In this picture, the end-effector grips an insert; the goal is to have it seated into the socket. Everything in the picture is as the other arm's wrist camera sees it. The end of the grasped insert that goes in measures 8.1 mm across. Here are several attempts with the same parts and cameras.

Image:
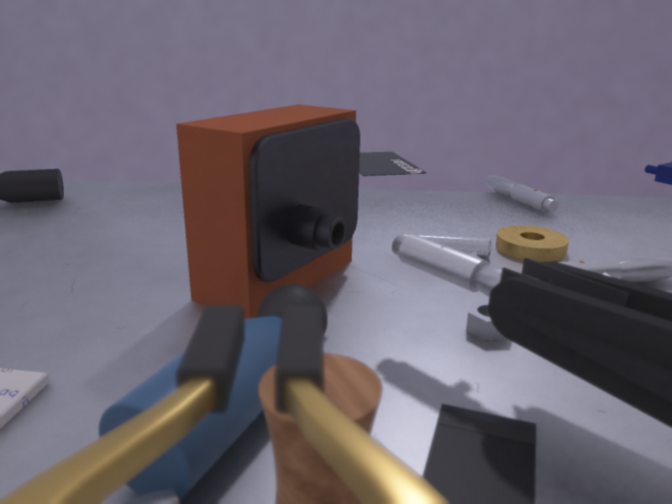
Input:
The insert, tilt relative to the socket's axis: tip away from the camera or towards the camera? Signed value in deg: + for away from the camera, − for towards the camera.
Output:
14
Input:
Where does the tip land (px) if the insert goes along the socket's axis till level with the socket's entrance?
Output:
(342, 231)
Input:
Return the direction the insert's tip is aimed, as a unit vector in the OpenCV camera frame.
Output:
[-0.67, -0.30, 0.68]

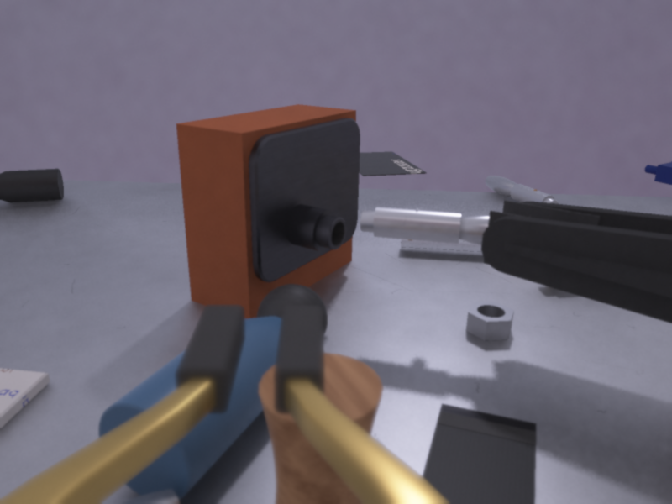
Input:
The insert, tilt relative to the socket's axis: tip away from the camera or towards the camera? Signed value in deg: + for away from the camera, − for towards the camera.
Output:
-17
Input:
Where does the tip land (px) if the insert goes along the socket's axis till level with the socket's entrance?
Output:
(338, 215)
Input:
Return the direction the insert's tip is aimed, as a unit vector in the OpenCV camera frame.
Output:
[-0.97, -0.09, 0.23]

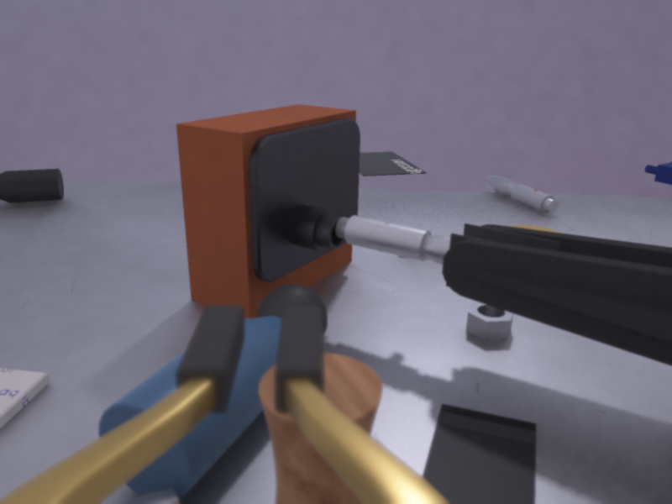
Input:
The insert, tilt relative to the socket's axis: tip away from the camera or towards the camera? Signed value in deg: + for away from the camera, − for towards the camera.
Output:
0
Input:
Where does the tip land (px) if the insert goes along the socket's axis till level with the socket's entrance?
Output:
(340, 227)
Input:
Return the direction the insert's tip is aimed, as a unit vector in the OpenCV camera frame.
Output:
[-0.84, -0.21, 0.50]

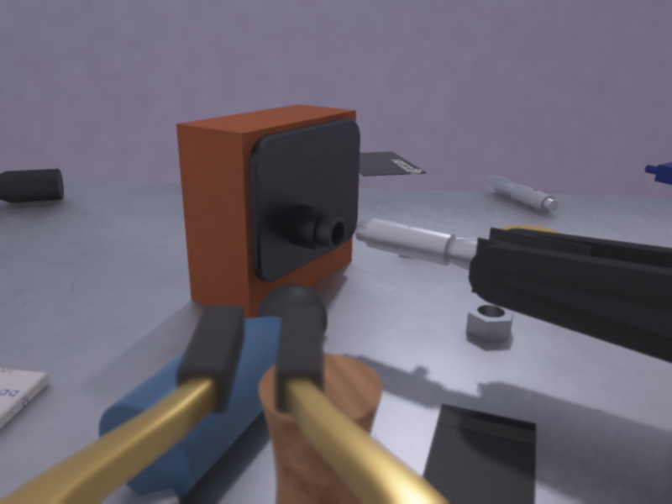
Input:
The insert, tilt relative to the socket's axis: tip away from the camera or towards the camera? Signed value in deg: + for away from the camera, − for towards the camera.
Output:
0
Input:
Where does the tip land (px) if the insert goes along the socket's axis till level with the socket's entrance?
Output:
(338, 225)
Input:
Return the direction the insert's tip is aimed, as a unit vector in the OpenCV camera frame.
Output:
[-0.84, -0.21, 0.50]

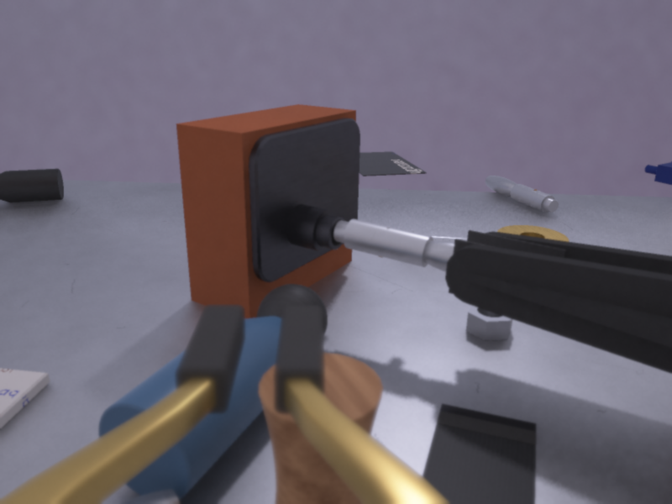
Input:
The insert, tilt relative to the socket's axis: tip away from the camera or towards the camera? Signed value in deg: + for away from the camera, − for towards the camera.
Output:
-5
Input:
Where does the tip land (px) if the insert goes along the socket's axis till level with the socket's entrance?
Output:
(333, 229)
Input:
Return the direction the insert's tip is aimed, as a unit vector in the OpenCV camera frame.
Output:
[-0.87, -0.22, 0.43]
